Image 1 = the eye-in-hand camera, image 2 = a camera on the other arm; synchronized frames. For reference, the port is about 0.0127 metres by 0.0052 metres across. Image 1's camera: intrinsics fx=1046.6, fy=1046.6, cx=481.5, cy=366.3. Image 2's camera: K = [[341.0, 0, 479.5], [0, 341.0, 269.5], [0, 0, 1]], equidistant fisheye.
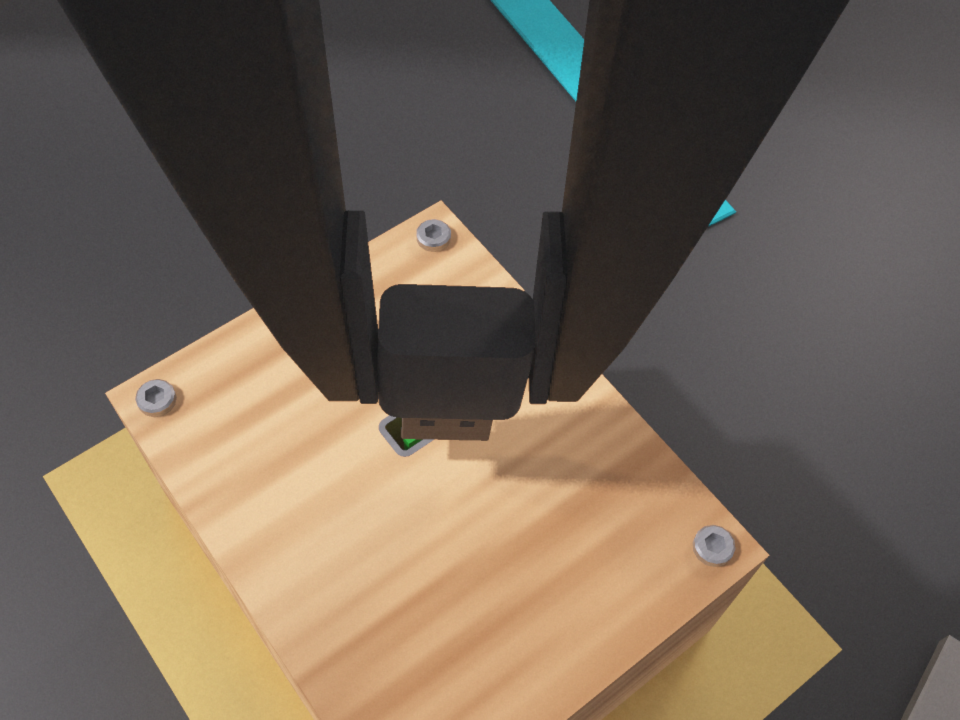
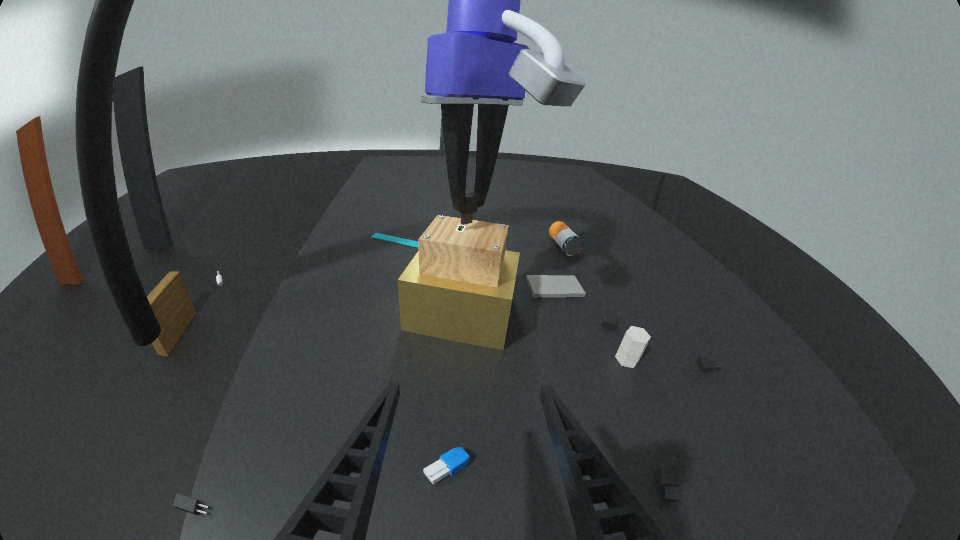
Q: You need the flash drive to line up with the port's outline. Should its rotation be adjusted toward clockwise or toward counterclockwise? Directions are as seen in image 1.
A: It should be adjusted toward counterclockwise.
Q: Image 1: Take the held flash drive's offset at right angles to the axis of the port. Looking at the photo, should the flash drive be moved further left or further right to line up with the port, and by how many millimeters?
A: Further left, 2.3 mm
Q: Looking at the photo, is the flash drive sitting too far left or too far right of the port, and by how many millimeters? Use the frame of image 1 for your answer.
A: Too far right, 2.3 mm
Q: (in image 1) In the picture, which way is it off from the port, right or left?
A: right
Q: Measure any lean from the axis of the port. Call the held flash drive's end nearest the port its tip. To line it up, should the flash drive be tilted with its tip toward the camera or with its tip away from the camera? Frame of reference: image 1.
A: Tilt it 2° with its tip toward the camera.
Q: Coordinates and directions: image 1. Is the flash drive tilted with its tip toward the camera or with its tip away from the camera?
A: It's tilted 2° with its tip away from the camera.
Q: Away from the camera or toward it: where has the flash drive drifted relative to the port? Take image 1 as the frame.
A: Toward it
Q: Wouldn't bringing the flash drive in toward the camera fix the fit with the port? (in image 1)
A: No
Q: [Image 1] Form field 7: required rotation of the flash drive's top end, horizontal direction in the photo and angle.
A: Left, 3°
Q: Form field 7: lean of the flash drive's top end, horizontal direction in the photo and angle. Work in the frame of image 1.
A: Right, 3°
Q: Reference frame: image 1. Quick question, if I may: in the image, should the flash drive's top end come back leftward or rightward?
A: It should come back 3° leftward.
